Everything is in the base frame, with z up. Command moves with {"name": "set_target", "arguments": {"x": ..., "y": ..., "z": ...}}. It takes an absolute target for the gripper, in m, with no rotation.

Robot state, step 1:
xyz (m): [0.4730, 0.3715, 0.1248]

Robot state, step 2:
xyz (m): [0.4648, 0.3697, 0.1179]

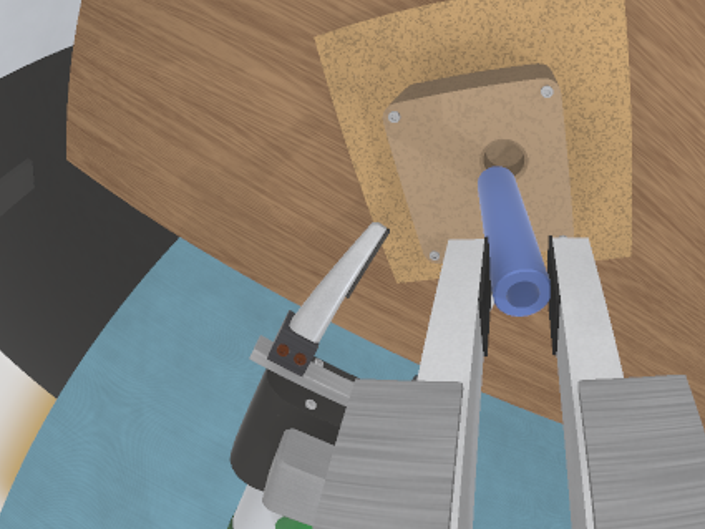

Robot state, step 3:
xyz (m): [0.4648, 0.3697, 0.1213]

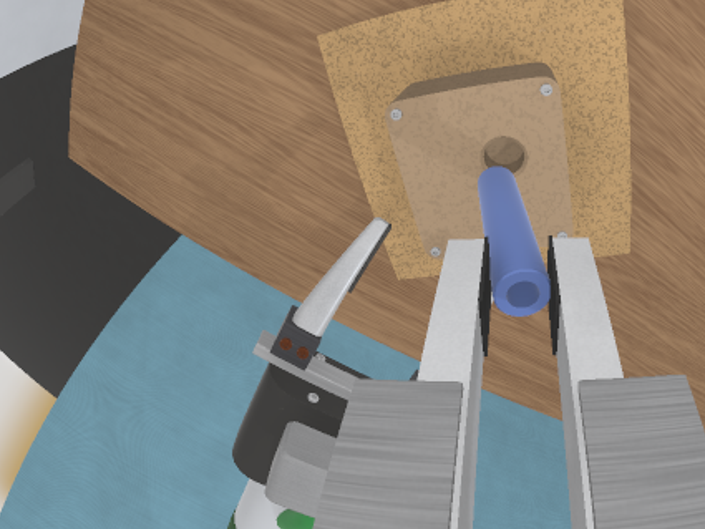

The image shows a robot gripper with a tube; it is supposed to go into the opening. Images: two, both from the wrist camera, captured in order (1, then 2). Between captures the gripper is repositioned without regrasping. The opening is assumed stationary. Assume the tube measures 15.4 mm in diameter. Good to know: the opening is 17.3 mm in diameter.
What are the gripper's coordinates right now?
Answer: [0.4648, 0.3697, 0.1213]

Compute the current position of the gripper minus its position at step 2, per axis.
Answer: [0.0000, 0.0000, 0.0034]
